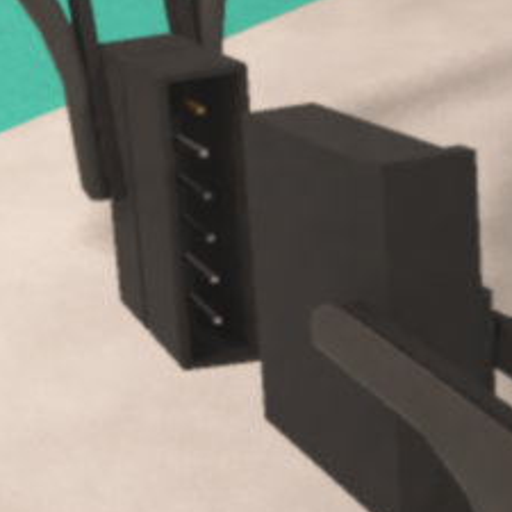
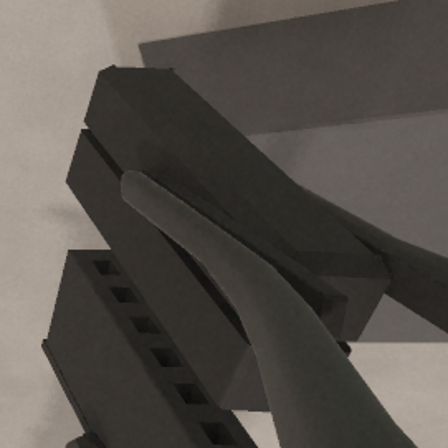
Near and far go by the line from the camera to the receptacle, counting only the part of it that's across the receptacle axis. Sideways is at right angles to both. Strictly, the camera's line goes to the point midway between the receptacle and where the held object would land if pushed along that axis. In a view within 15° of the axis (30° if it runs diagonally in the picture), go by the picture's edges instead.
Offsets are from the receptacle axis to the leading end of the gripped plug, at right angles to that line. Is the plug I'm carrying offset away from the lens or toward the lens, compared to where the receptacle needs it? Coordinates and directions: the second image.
It's offset away from the lens.
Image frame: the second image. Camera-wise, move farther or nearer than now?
Nearer
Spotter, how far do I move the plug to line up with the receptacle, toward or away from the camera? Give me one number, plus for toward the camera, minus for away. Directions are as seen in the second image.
+2.1 mm
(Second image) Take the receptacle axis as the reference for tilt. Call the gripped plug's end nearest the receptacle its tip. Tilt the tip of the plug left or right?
Right
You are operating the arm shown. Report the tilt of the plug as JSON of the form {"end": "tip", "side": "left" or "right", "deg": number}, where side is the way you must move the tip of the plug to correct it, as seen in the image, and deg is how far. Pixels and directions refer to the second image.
{"end": "tip", "side": "right", "deg": 3}
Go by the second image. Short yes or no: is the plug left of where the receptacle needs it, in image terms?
No
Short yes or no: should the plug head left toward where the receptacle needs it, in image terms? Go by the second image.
Yes
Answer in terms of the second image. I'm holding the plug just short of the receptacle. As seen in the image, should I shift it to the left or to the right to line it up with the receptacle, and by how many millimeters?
To the left, 1.3 mm
